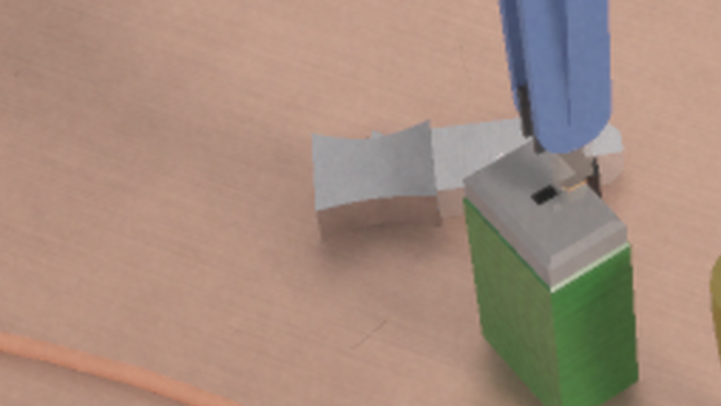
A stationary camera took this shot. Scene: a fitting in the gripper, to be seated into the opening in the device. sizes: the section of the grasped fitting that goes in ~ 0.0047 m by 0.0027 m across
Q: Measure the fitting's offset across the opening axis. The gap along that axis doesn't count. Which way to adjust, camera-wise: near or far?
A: Far.
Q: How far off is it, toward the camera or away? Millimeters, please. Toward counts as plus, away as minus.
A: +3.8 mm
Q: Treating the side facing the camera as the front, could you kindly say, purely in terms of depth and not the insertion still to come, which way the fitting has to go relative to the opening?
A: Toward the back
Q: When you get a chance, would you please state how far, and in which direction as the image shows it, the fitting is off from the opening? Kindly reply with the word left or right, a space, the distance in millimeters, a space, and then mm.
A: right 6.2 mm
